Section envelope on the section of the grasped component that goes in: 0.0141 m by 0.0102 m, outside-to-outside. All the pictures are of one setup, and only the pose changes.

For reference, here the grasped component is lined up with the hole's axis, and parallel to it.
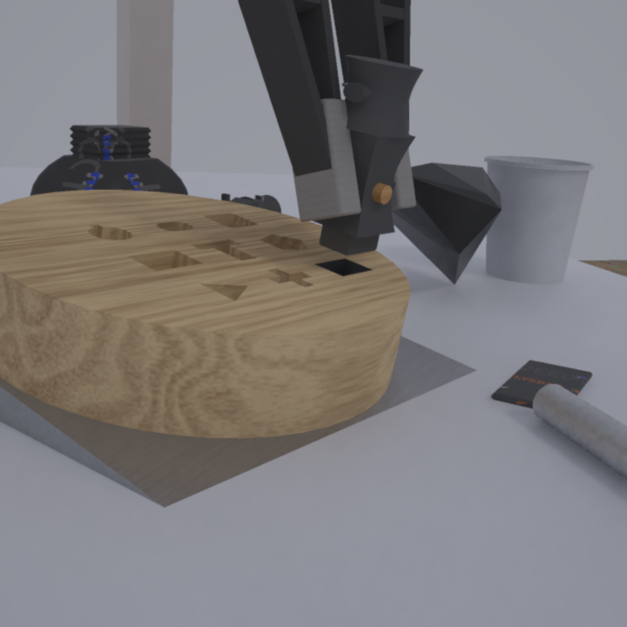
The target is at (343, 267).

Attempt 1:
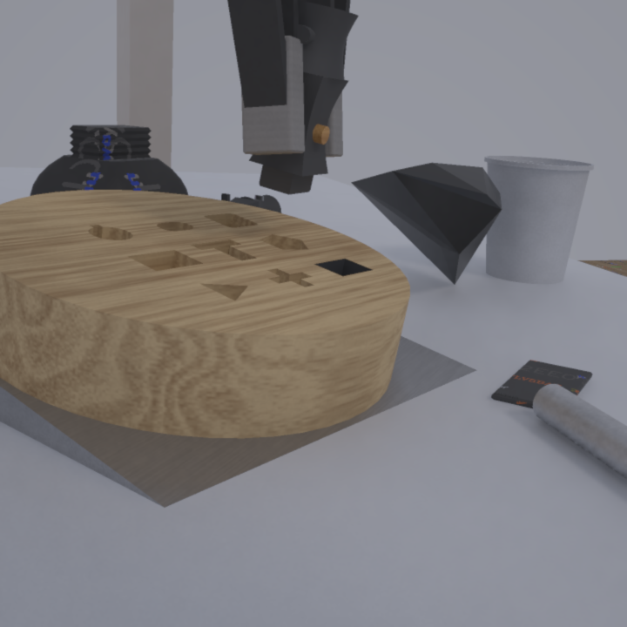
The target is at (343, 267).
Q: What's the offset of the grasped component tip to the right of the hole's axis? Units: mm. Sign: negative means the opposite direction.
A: -21
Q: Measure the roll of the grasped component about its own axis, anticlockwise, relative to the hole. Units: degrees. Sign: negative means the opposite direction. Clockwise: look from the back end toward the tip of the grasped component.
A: 14
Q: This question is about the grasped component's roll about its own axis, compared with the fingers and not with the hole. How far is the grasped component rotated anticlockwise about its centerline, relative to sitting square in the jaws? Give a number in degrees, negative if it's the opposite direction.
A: 0
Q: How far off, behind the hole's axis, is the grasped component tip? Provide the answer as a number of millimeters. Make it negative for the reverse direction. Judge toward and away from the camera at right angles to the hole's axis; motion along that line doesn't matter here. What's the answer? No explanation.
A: 13
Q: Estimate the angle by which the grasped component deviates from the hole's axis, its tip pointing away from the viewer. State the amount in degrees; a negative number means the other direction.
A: -3
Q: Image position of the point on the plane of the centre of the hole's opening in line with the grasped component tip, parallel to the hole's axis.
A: (275, 241)

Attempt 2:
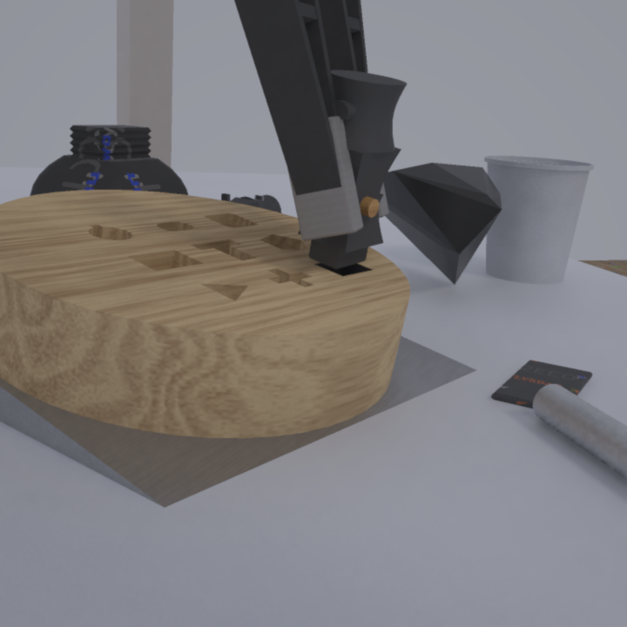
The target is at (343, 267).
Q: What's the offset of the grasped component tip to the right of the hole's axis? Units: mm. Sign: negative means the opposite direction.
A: -2
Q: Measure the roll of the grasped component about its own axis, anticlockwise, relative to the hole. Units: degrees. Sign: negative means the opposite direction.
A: 1
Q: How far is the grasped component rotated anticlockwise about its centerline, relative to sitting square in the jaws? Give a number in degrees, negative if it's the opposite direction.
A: -20
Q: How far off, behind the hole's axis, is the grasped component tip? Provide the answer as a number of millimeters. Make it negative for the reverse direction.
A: 2
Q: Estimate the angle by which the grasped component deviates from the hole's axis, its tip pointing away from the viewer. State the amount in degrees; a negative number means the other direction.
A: 2
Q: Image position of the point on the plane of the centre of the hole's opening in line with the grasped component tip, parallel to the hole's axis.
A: (336, 264)

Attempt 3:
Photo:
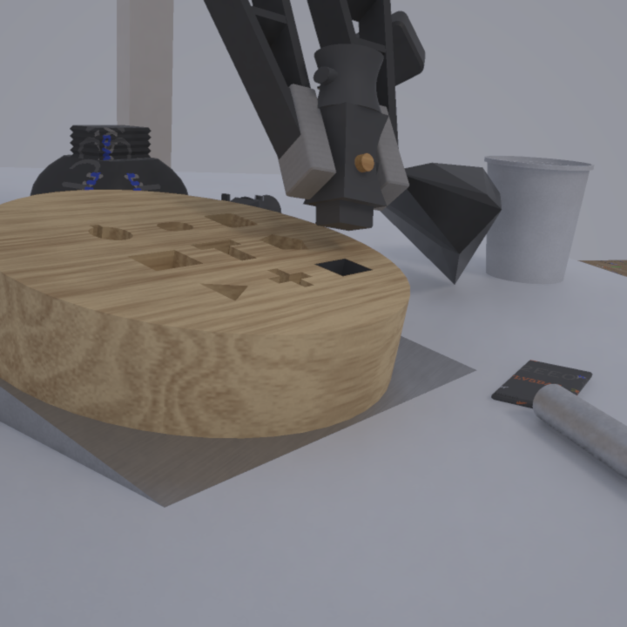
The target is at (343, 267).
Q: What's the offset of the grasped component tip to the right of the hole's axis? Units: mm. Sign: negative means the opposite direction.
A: -2
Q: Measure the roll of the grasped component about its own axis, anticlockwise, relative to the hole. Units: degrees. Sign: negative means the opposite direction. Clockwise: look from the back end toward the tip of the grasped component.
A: -10
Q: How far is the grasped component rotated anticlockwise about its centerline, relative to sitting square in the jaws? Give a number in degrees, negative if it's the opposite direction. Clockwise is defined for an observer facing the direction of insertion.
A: 8
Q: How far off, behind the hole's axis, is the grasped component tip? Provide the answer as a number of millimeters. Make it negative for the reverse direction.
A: 13
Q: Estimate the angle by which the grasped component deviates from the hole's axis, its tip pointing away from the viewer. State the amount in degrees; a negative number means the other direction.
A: -23
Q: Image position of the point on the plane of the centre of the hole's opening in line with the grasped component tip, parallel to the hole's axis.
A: (339, 253)

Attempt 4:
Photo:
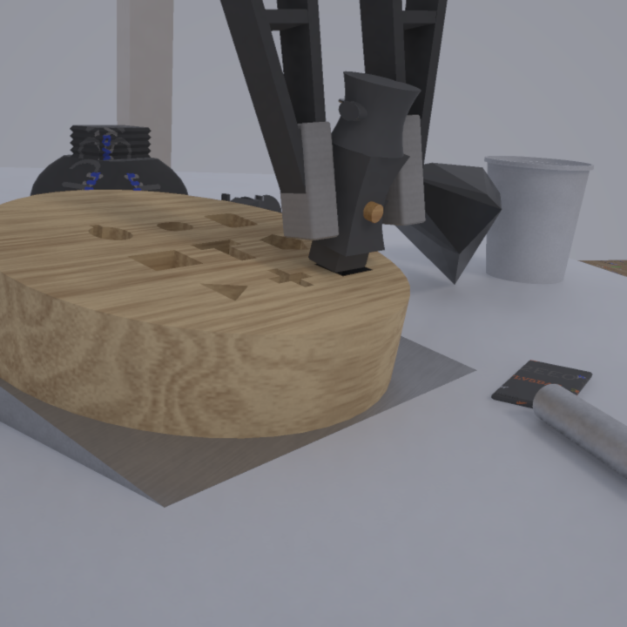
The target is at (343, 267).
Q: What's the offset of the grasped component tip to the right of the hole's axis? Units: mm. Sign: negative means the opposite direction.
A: -2
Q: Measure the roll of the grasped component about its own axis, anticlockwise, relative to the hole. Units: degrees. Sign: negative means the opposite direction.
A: -1
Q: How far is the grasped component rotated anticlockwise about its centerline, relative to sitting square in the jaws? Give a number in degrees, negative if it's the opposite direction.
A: 15
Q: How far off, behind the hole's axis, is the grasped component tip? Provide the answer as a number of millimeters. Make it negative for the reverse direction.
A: -2
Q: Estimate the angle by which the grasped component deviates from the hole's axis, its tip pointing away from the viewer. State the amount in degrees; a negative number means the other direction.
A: 2
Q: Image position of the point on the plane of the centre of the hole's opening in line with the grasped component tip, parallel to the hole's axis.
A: (336, 267)

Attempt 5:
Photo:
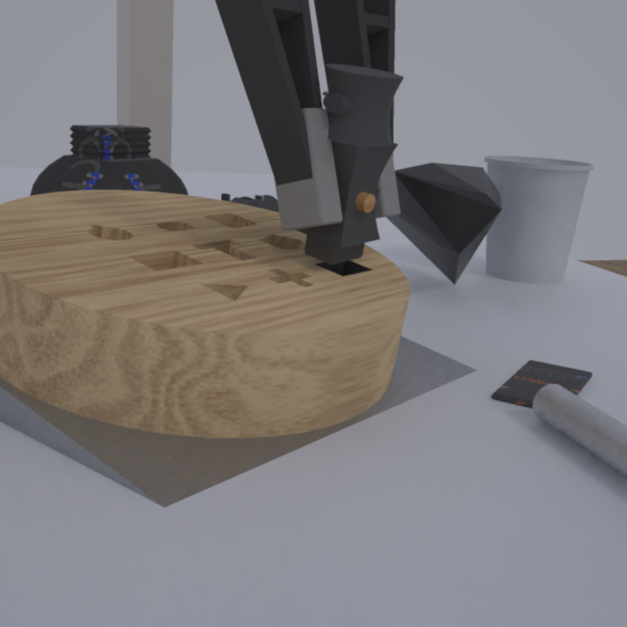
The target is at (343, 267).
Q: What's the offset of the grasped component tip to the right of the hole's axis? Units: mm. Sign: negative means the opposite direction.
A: -4
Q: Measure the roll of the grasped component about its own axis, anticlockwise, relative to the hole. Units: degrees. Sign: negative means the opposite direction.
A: 0
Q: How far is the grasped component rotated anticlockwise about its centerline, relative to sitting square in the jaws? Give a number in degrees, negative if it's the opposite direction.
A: 0
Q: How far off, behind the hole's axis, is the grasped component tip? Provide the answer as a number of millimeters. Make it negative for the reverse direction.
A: -1
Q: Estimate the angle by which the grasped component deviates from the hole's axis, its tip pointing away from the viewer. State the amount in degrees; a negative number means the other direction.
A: 2
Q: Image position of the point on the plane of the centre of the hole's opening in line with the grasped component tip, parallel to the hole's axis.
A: (331, 265)

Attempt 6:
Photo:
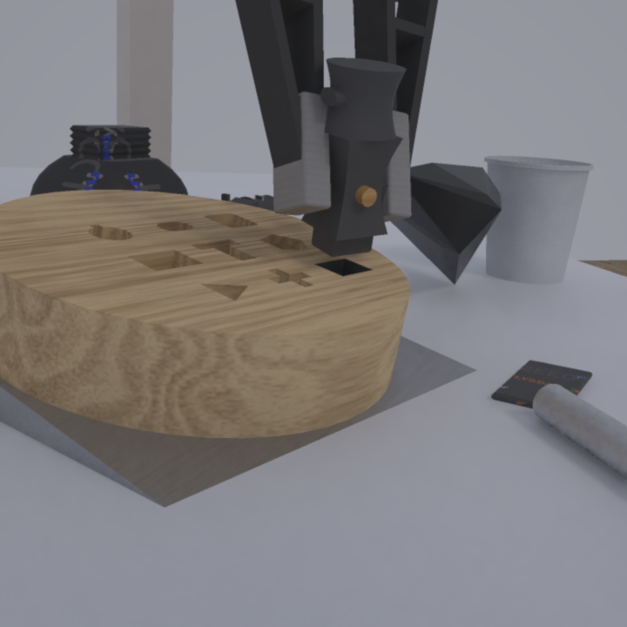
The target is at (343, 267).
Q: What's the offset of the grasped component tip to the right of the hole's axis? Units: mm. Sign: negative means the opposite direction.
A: -2
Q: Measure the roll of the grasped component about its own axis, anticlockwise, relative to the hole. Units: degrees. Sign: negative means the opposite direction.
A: -15
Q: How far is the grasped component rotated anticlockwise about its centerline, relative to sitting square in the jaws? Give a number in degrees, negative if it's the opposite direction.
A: 0
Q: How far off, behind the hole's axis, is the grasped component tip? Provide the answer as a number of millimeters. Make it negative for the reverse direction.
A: 2
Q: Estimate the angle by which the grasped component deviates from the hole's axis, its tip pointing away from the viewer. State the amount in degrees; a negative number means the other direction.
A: 4
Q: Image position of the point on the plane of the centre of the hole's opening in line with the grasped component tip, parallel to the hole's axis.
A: (338, 264)

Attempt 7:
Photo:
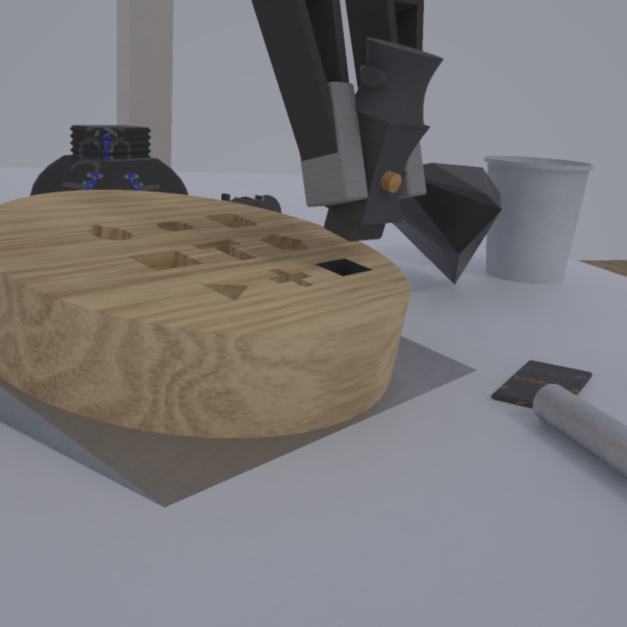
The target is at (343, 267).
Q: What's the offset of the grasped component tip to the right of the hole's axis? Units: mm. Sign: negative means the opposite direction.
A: 1
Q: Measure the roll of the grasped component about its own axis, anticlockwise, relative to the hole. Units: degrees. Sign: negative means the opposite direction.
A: -3
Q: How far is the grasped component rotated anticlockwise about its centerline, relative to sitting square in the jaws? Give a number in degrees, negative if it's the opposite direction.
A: 0
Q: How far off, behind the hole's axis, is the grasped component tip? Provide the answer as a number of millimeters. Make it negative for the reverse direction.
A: -2
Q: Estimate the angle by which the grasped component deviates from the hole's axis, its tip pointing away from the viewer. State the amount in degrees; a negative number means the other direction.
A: 1
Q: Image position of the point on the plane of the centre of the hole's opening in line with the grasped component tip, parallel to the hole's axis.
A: (345, 268)
